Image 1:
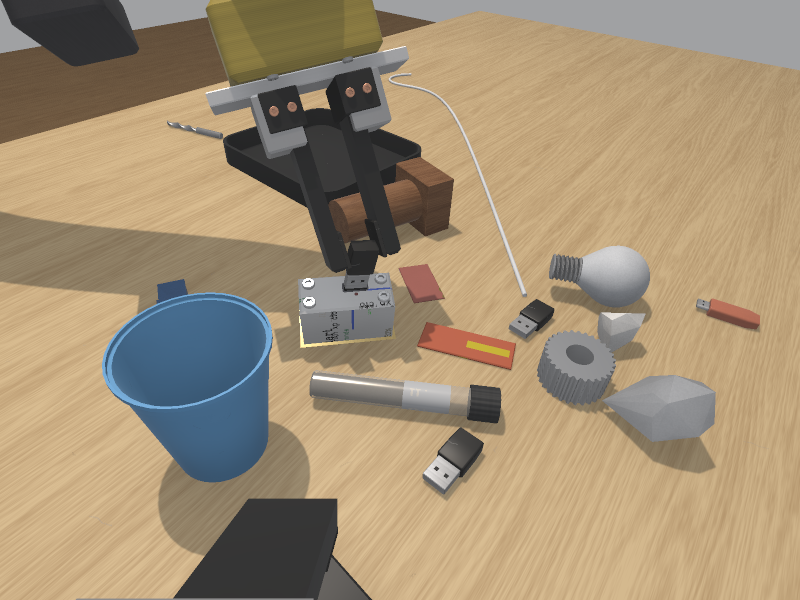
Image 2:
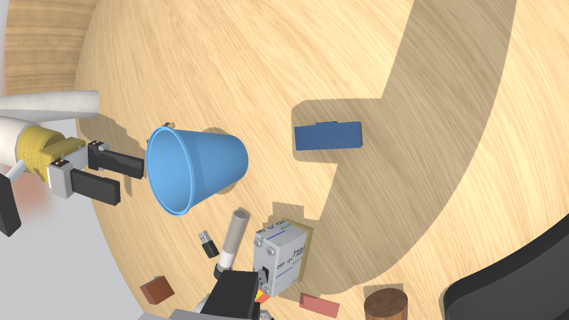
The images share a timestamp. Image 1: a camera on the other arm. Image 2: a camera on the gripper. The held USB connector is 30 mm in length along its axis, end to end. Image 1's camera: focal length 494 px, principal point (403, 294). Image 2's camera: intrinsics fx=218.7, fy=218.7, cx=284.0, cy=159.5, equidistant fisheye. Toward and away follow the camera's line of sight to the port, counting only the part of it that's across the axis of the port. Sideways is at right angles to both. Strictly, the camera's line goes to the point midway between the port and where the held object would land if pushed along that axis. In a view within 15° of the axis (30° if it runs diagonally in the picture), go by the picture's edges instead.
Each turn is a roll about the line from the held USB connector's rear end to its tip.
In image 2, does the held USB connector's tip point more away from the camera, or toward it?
Away
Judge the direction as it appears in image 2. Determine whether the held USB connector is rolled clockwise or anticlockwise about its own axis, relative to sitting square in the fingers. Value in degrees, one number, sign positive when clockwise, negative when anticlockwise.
6.5
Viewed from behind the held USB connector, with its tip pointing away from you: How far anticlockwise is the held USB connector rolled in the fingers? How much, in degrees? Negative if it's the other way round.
-6.5
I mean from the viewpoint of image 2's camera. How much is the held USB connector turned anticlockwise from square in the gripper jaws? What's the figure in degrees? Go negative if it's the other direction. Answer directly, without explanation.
-6.5
